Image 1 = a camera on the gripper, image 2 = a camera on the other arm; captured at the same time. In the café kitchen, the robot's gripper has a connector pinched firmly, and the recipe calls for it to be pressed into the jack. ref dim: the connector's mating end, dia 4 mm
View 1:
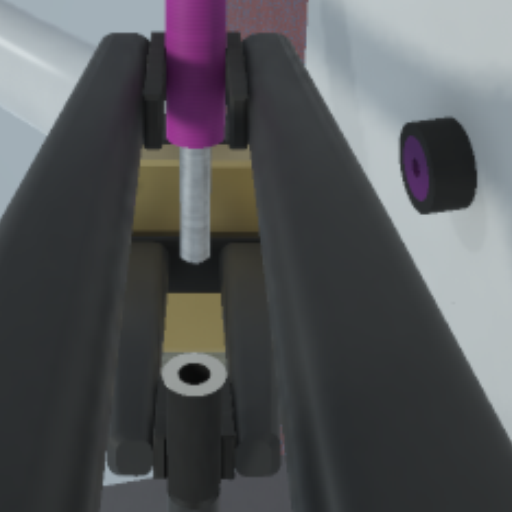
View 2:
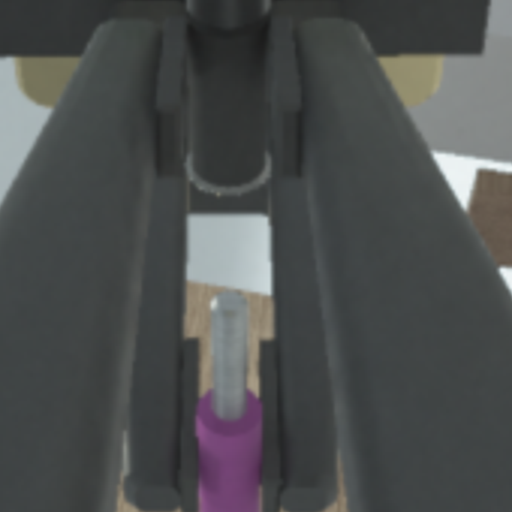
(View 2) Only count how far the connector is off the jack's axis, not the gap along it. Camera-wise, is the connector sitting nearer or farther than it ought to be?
nearer
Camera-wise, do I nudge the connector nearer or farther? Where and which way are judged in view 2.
farther
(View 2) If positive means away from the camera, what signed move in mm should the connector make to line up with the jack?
+4.2 mm
